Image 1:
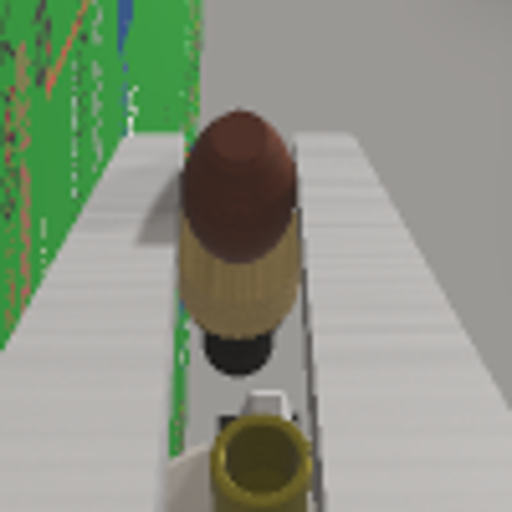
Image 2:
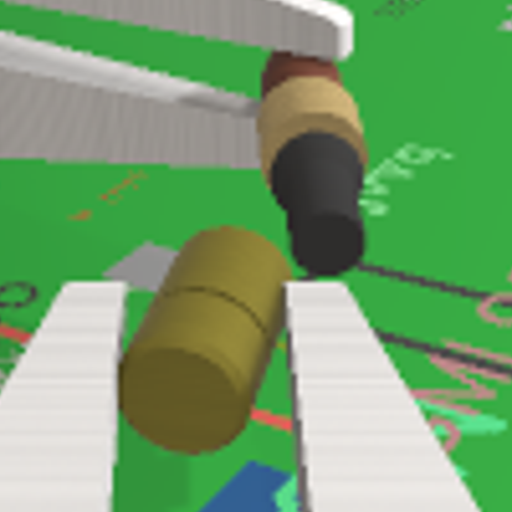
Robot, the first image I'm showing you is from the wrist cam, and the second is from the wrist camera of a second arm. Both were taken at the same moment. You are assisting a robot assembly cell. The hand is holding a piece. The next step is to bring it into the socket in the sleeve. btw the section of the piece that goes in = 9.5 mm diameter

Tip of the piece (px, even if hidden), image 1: (238, 343)
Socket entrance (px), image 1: (260, 457)
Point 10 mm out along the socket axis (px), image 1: (260, 420)
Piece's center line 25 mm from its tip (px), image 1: (238, 275)
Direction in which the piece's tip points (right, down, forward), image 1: [-0.02, 0.52, 0.85]
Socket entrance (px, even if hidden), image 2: (233, 280)
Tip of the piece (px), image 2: (328, 245)
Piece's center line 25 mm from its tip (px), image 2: (313, 156)
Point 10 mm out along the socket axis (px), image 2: (251, 239)
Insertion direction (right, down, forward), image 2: [-0.23, 0.44, -0.87]
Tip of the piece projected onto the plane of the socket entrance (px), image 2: (306, 309)
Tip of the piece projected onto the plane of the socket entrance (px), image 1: (239, 404)

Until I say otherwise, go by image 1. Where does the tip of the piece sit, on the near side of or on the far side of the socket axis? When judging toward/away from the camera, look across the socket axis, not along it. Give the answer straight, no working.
Far side

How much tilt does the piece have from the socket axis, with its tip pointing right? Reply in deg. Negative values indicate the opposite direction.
-1

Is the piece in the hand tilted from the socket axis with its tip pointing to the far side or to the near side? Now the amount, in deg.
14° to the far side

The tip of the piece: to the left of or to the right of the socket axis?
Left

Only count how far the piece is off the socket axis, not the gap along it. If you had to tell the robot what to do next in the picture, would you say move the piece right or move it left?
I'd say move it right.
